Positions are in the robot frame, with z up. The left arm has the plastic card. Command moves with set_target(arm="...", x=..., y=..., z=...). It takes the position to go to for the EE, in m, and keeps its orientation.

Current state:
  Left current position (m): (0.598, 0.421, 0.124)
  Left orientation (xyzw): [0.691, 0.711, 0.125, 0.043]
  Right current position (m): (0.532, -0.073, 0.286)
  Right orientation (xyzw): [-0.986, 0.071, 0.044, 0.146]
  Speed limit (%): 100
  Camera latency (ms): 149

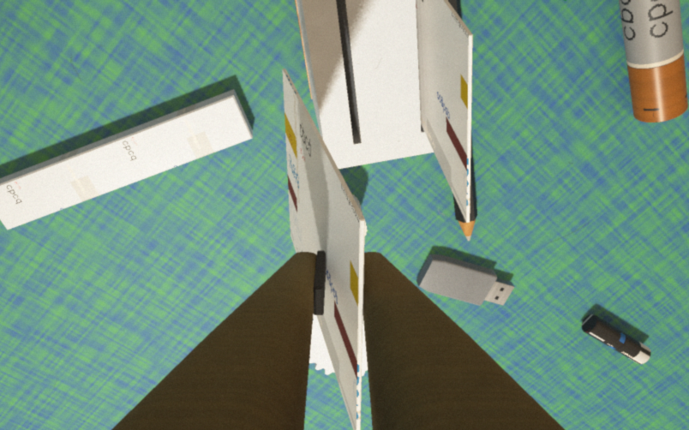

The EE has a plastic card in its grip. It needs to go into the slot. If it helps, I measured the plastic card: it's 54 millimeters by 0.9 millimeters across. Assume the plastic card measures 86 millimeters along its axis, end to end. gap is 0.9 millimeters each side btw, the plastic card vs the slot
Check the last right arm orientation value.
[-0.986, 0.071, 0.044, 0.146]
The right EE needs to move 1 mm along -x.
set_target(arm="right", x=0.531, y=-0.073, z=0.286)
